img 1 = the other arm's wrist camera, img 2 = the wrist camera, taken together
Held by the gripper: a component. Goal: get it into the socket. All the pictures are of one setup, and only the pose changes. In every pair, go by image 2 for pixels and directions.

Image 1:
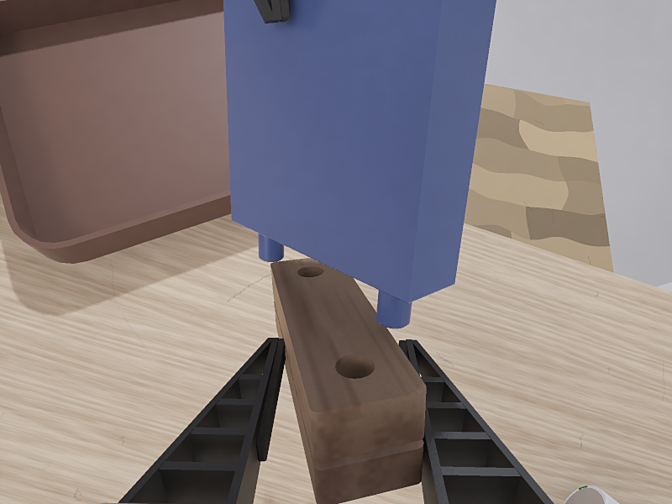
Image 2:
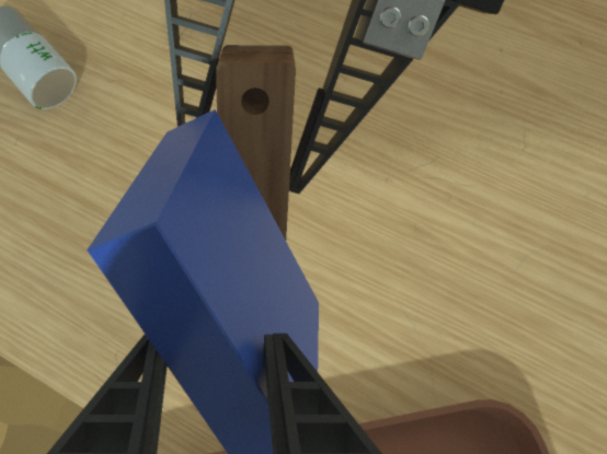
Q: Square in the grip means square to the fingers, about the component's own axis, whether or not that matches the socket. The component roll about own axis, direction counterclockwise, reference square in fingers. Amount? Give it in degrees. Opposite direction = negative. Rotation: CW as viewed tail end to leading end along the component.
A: 28

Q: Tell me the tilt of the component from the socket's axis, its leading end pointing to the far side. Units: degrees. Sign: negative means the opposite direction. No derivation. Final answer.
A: -1

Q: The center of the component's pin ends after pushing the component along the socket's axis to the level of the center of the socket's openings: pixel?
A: (251,199)

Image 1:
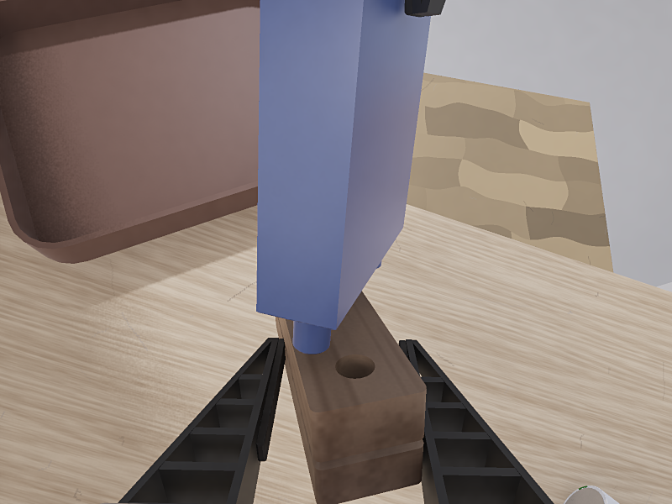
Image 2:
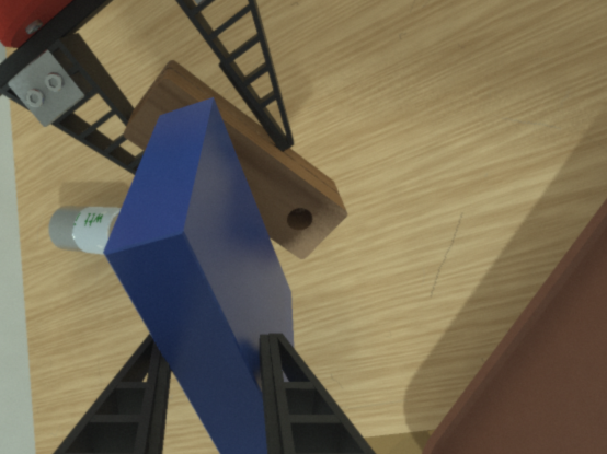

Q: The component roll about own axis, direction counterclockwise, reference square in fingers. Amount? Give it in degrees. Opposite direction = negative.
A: 20

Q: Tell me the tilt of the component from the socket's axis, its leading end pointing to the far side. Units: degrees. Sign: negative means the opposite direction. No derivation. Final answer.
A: -4

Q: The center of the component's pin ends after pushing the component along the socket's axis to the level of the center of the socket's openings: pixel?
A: (233,190)

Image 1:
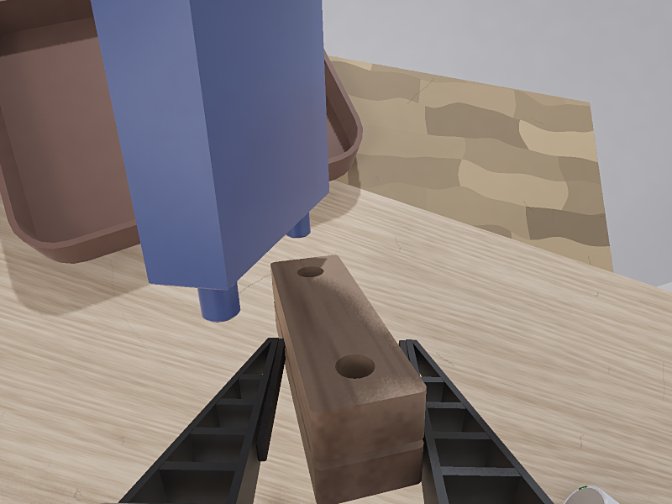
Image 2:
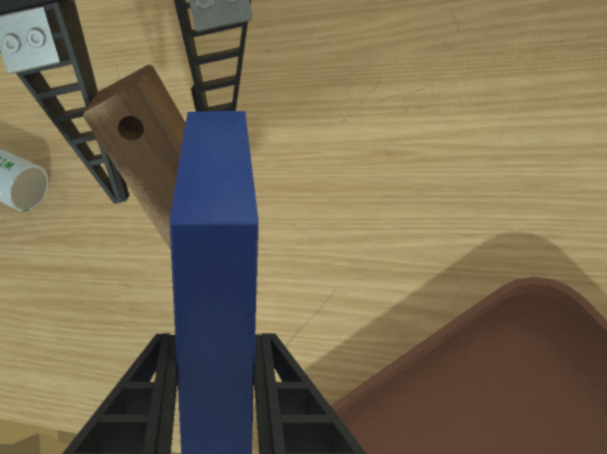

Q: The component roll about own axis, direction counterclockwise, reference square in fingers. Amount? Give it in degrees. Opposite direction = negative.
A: 0

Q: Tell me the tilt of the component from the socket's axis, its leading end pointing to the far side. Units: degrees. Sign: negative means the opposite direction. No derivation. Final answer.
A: 0

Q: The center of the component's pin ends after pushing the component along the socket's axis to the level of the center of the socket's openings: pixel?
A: (217,191)
